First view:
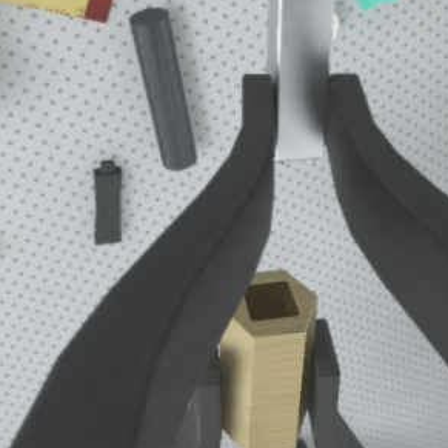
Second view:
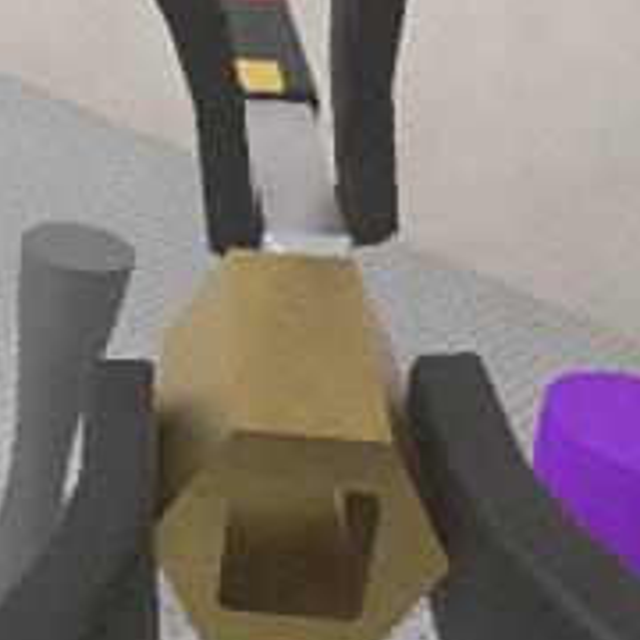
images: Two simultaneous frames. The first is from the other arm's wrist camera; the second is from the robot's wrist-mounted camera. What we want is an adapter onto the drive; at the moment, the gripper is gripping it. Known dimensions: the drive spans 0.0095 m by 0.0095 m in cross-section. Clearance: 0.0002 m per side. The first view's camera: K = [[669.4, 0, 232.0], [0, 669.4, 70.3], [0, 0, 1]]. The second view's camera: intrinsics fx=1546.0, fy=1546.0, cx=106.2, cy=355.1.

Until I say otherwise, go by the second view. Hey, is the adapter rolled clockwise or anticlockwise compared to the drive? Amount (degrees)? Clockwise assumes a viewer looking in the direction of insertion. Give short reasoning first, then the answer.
Across its leading end, its midline runs from (169, 337) to (389, 357)
Matched to the drive, that would run from (169, 339) to (390, 355)
So it's rolled about 1° clockwise
=> Clockwise, 1 deg
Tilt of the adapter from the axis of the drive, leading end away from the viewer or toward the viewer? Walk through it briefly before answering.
Leading end at (279, 347)
30 mm back along its center line: (294, 523)
If it were straight, that would be at (311, 540)
The difference has a component of 18.4 px toward the viewer
At about 12.27 px/mm, that's 18.4 / 12.27 = 1.5 mm
Its rear end leans asin(1.5 / 30) = 3° that way, so its leading end points away from the viewer
=> Away
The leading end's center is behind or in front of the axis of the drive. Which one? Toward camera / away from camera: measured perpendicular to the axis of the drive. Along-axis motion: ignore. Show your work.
The second view: leading end at (279, 347), drive at (305, 283)
The first view: leading end at (270, 300), drive at (294, 153)
Let g be the gap along the axis, d the offset away from the second view's camera, and s the offset to the right in the second view
s ≈ -3.6 mm
In the second view it looks 4.9 mm out along the axis: 0.41 g + 0.91 d + 0.02 s = 4.9
In the first view it looks 29.6 mm out along the axis: 0.83 g - 0.56 d + 0.01 s = 29.6
Solving: g = 30.2 mm, d = -8.1 mm
=> In front
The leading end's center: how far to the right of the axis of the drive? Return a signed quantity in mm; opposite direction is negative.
-3.6
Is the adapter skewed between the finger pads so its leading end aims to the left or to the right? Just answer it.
Right
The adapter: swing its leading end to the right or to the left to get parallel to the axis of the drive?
Left
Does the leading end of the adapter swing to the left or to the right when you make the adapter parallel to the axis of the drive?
Left
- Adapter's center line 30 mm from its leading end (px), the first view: (263, 405)
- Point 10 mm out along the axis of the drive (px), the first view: (292, 195)
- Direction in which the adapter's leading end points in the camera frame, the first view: [0.03, -0.91, -0.42]
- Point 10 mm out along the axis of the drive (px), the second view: (314, 324)
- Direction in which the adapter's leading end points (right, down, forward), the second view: [0.07, -0.41, 0.91]
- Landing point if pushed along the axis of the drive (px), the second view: (257, 218)
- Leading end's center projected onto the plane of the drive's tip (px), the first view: (272, 177)
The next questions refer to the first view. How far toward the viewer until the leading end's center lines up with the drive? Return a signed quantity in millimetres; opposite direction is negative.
-8.2
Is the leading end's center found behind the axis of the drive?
No
